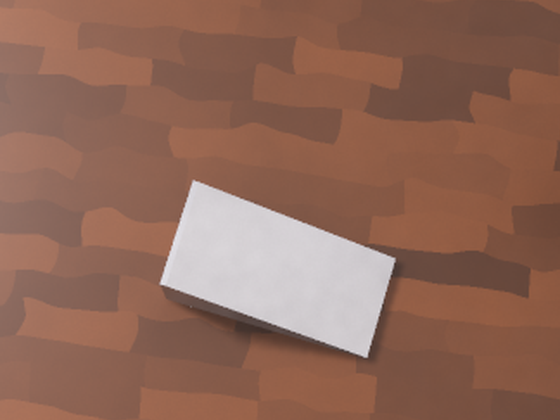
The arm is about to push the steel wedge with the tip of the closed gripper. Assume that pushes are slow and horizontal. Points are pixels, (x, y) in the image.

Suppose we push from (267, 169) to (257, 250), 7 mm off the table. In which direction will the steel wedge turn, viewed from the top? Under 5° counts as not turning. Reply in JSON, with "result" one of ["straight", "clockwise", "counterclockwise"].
{"result": "straight"}
